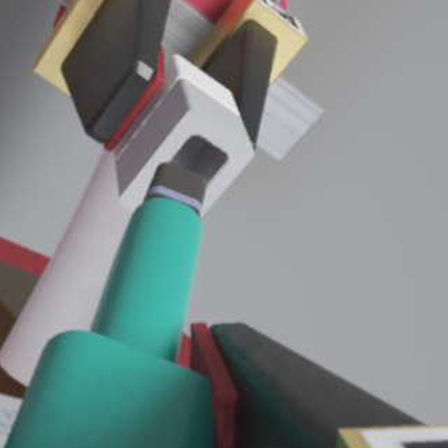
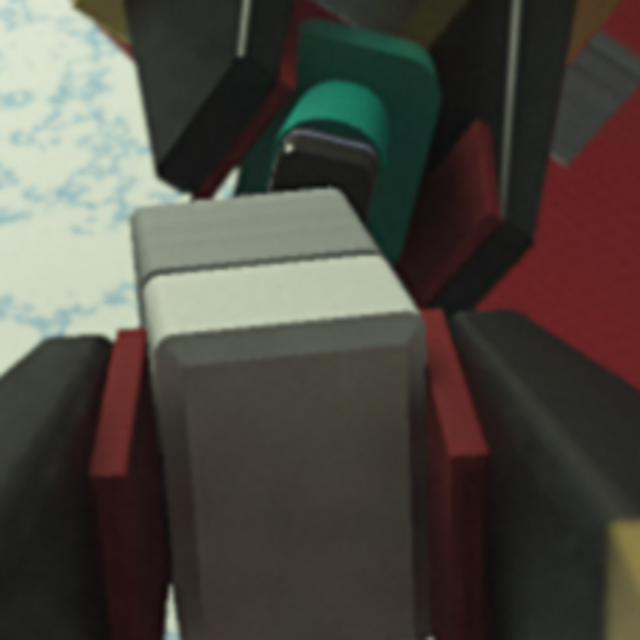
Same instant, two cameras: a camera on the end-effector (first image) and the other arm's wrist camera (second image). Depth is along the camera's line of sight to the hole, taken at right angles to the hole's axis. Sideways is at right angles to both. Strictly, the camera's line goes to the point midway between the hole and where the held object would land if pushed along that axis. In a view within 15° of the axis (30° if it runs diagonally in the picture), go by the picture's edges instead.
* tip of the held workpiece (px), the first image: (168, 205)
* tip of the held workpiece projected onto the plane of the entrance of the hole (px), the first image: (157, 151)
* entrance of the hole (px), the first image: (185, 177)
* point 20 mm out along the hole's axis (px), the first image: (200, 236)

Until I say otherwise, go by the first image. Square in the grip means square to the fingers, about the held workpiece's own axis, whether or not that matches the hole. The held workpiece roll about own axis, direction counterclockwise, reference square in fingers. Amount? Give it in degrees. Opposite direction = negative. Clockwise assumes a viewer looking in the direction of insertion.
-20
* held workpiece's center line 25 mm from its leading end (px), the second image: (321, 195)
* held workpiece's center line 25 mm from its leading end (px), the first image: (143, 295)
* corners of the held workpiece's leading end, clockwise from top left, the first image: (161, 159), (208, 177), (175, 249), (130, 231)
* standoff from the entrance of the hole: 19 mm
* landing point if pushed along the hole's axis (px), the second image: (347, 317)
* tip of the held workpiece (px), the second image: (307, 240)

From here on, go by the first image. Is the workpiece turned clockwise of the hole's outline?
No.

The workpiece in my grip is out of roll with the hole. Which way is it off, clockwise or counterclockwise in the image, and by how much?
Counterclockwise, by 17°.

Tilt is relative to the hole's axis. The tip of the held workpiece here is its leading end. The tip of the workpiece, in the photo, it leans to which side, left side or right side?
right
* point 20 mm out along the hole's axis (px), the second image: (218, 258)

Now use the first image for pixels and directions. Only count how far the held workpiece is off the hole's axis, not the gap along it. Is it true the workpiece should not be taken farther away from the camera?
No

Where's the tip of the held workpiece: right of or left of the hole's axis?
left

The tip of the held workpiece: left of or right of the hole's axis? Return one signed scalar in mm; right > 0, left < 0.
-4
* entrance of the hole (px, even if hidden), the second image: (246, 342)
